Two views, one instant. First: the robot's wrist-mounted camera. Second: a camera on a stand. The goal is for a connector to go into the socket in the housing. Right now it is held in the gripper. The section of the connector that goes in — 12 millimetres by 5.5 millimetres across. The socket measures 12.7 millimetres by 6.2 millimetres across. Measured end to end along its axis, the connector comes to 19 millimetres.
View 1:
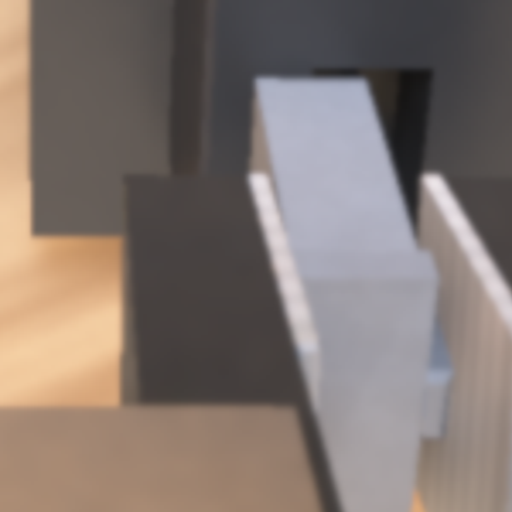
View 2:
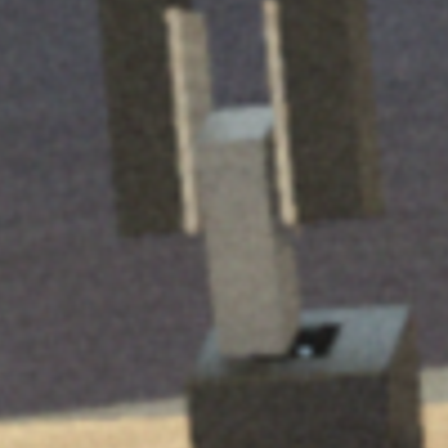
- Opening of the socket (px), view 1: [363, 175]
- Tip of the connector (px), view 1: [302, 178]
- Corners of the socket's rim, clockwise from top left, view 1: [312, 67], [434, 67], [411, 276], [297, 276]
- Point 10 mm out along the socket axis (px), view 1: [399, 285]
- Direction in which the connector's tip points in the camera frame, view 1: [-0.01, -0.43, 0.90]
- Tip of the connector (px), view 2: [261, 341]
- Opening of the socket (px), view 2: [300, 341]
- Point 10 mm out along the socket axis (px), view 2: [289, 226]
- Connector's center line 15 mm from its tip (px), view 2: [241, 169]
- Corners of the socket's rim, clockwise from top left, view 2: [272, 326], [345, 322], [329, 357], [254, 361]
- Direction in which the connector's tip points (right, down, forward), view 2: [0.14, 0.97, 0.17]
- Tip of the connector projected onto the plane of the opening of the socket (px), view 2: [261, 343]
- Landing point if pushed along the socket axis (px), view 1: [301, 176]
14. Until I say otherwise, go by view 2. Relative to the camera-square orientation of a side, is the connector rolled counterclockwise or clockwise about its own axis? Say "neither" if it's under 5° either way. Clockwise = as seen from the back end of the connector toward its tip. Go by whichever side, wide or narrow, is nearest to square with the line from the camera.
Clockwise
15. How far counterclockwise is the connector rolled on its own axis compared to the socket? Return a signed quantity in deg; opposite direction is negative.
0
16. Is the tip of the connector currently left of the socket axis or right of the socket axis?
Left
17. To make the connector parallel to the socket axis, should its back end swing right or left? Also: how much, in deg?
Right, 1°
